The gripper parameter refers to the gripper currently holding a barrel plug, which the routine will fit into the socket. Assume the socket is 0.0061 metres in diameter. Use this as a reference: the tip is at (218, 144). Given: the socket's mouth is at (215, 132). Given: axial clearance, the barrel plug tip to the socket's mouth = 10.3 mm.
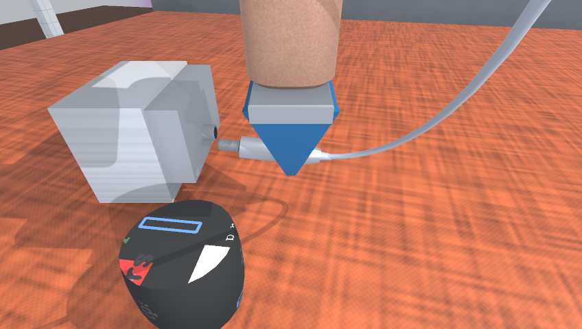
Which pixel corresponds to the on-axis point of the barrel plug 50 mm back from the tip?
(318, 155)
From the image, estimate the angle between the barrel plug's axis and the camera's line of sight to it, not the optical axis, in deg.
80 degrees
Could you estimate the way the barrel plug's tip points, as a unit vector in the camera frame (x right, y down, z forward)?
[-0.99, -0.11, -0.08]
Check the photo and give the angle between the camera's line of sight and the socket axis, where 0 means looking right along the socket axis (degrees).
75 degrees
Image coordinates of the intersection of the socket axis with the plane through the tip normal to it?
(232, 132)
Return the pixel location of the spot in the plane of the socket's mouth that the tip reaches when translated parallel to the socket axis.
(197, 144)
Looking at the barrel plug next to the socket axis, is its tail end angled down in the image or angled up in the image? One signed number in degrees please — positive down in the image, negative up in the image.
+7
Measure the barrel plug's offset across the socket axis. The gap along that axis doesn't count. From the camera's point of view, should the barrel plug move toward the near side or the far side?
Toward the far side.
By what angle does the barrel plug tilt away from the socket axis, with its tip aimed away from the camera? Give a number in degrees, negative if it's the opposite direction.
-4
